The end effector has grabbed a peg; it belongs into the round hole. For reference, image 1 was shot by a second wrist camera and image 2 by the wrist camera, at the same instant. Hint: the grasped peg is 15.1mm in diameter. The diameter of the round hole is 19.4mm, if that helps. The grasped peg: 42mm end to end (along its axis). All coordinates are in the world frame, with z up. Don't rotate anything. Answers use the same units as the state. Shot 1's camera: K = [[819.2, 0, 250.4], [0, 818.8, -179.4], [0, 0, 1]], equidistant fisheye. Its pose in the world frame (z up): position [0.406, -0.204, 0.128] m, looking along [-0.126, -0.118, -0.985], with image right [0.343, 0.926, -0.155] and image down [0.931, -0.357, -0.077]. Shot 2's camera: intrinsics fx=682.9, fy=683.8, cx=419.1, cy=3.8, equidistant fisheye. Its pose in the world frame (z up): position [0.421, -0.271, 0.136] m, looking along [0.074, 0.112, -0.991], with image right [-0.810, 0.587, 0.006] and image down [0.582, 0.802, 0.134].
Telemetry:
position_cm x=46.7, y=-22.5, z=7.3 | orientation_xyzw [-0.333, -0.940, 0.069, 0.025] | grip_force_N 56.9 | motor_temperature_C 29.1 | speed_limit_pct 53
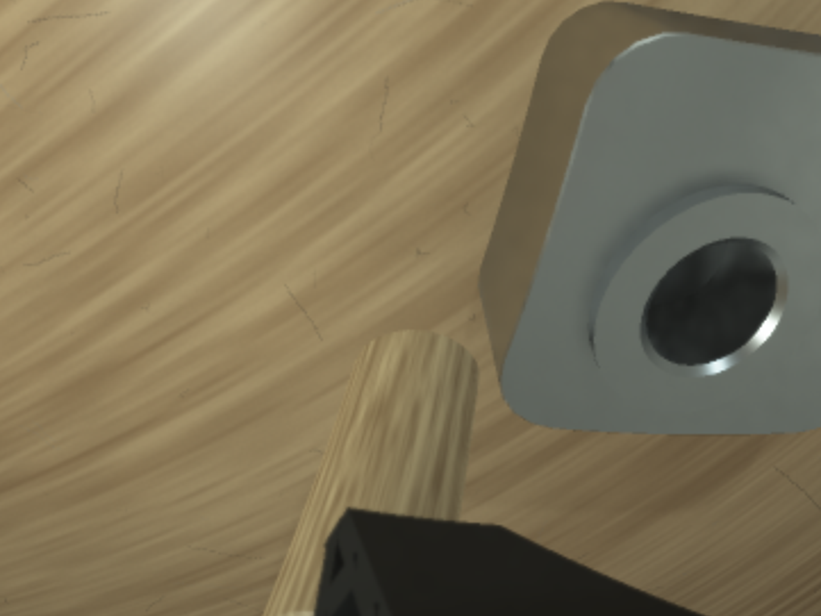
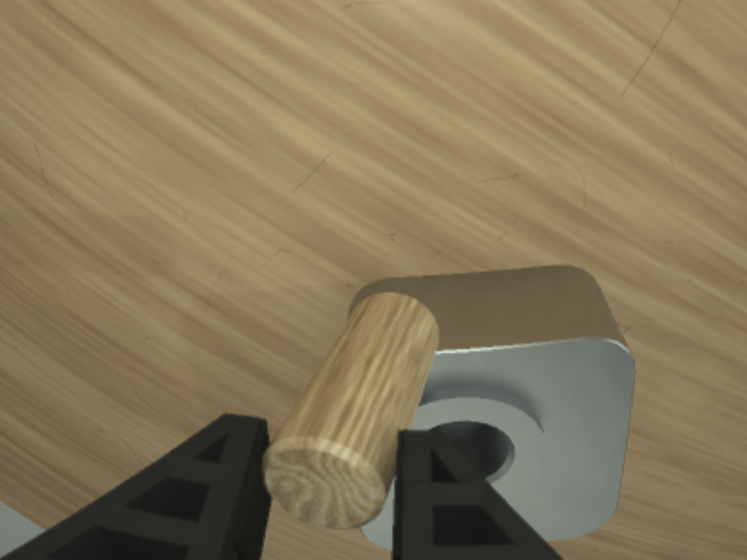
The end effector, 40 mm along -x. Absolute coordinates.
x=42.7, y=-22.5, z=7.3
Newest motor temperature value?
29.1 C
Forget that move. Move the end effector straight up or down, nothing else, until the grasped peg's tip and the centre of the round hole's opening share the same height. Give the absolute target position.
x=46.7, y=-22.5, z=6.6
